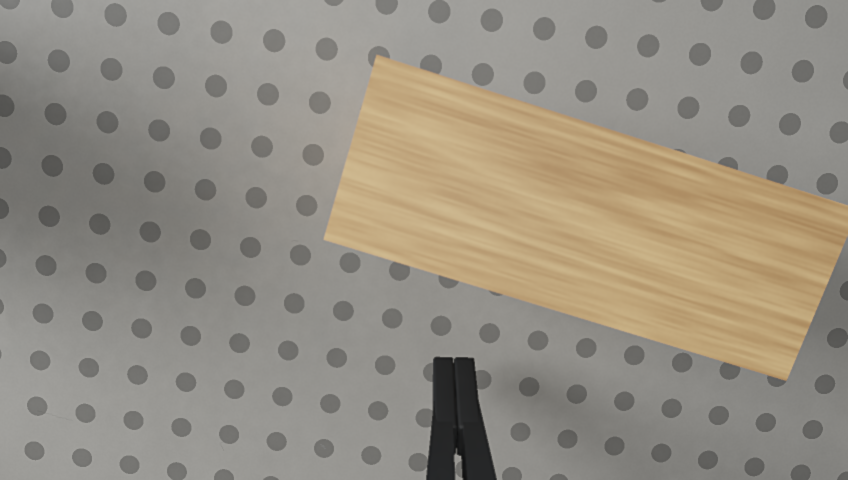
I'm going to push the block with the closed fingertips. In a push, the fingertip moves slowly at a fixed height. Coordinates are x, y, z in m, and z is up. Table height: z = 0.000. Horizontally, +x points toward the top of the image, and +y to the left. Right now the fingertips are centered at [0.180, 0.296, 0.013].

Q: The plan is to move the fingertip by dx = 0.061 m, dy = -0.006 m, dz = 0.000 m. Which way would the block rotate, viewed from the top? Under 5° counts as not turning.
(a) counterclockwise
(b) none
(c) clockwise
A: c
